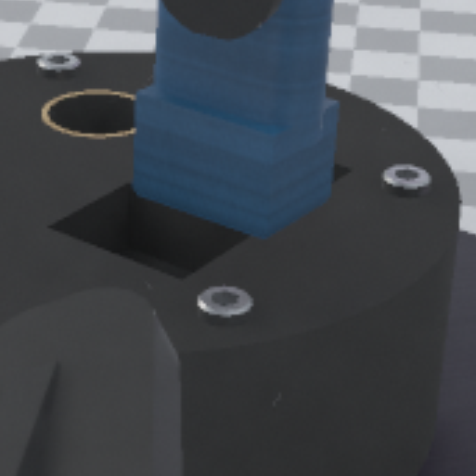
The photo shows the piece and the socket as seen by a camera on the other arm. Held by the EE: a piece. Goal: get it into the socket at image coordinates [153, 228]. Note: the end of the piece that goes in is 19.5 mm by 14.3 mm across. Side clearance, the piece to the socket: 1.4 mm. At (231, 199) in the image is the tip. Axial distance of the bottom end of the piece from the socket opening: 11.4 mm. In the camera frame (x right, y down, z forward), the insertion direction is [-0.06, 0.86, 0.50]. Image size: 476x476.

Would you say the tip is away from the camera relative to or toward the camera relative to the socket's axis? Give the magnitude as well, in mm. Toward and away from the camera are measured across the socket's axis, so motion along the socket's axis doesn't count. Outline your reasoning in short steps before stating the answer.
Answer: Tip at (231, 199), socket at (153, 228)
Gap along the axis ≈ 11.4 mm
Pushed straight in, it lands at (228, 279)
Its miss has a component of 48.9 px toward the camera
Scale that way ≈ 3.76 px/mm
Offset = 48.9 / 3.76 = 13.0 mm
So: toward, 13.0 mm
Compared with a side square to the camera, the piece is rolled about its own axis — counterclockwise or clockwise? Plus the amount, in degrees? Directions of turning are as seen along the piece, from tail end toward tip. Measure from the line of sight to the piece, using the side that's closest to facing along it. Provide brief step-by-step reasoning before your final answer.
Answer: Across its tip, its midline runs from (170, 178) to (295, 220)
Square to the camera, that would run from (156, 193) to (307, 204)
So it's rolled about 33° clockwise
So: clockwise, 33°
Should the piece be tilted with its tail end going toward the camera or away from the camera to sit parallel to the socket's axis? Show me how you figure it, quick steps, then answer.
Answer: If it were straight, the piece would be seen about 63° from end-on
It's seen about 65° from end-on
Its tail end leans 65 - 63 = 2° away from the camera, so its tip points toward the camera
So: toward
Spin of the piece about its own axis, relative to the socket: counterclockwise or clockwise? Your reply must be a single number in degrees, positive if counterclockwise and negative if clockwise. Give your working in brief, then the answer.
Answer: Across its tip, its midline runs from (170, 178) to (295, 220)
Matched to the socket, that would run from (171, 177) to (294, 221)
So it's rolled about 1° counterclockwise
So: +1
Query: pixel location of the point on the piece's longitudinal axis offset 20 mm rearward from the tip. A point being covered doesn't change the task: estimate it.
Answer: (241, 43)
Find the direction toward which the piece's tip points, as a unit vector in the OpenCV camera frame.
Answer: [-0.08, 0.88, 0.46]
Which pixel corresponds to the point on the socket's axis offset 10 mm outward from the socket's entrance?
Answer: (154, 160)
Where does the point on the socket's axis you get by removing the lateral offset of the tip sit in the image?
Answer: (154, 150)
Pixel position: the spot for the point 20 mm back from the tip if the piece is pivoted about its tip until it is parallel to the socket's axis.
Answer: (237, 45)
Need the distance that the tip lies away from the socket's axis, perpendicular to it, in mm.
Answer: 16.3 mm
